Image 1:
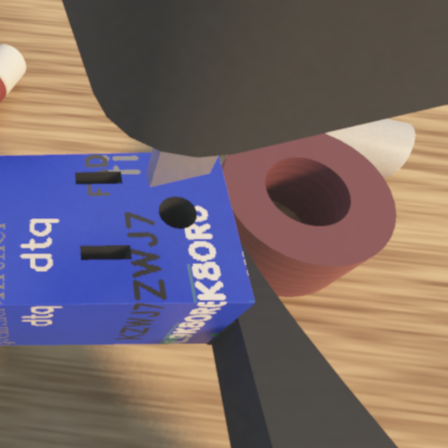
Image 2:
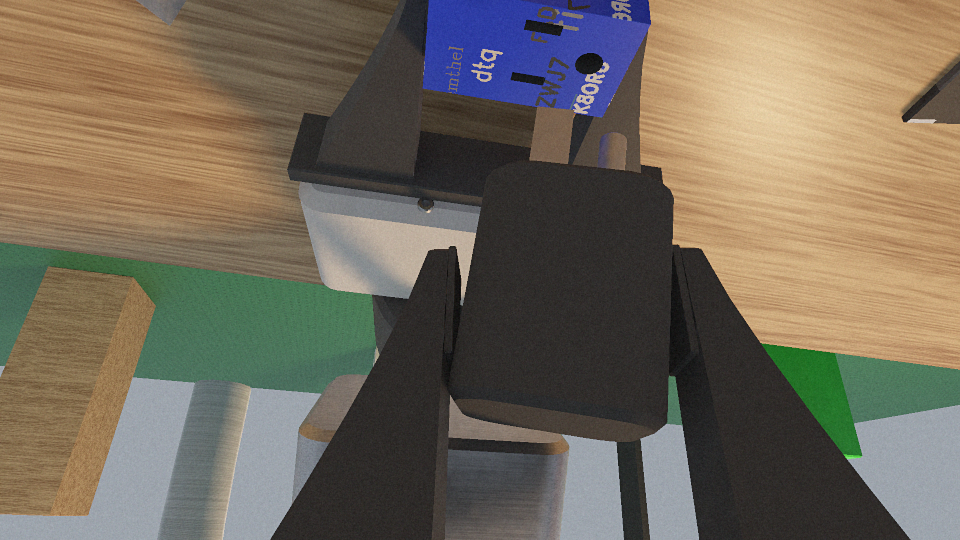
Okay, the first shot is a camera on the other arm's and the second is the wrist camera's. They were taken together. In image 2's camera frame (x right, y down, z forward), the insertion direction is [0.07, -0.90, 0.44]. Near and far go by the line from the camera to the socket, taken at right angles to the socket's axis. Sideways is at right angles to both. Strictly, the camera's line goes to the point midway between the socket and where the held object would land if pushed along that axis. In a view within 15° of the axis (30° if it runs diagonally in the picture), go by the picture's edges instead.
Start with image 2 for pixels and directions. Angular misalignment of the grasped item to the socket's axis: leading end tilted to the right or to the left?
Right
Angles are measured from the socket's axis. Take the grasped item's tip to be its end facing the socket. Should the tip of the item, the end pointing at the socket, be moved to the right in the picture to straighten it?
No
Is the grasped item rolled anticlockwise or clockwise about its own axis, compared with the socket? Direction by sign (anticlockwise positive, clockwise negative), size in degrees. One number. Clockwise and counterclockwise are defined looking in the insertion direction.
11
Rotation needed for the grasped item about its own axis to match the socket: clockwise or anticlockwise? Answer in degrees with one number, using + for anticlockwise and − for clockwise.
-11
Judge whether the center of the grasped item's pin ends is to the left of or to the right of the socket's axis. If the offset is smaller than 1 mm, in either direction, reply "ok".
Right
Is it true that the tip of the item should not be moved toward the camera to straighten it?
Yes
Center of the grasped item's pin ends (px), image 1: [203, 117]
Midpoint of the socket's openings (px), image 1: [137, 213]
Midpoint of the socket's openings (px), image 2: [560, 59]
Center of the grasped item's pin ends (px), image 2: [580, 135]
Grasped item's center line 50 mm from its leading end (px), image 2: [550, 414]
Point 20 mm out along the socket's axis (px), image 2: [560, 138]
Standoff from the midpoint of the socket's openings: 19.2 mm
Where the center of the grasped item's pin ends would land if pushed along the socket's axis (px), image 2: [579, 59]
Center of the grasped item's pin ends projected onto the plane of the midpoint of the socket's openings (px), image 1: [161, 208]
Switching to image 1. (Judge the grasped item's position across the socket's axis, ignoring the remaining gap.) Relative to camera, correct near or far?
Near
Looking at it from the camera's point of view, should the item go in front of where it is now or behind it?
front
